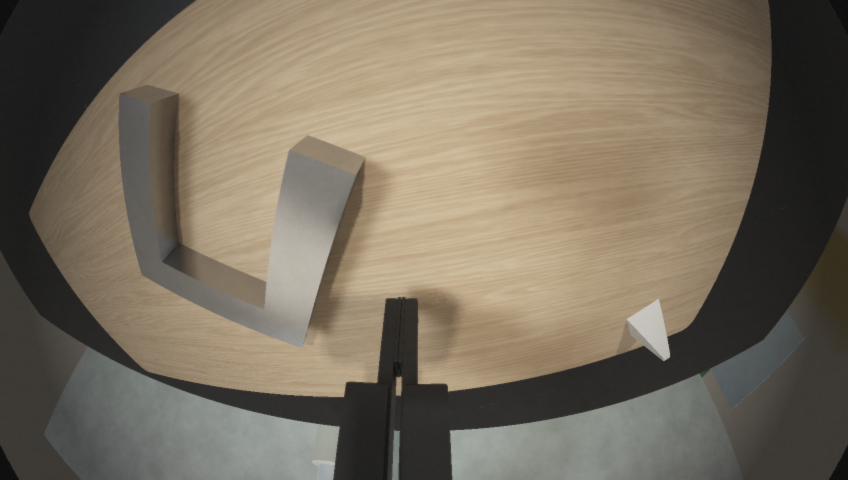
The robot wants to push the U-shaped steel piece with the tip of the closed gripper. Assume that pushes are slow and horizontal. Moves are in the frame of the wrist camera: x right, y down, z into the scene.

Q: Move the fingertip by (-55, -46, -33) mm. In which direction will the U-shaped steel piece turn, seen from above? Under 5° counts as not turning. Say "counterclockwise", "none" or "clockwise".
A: counterclockwise
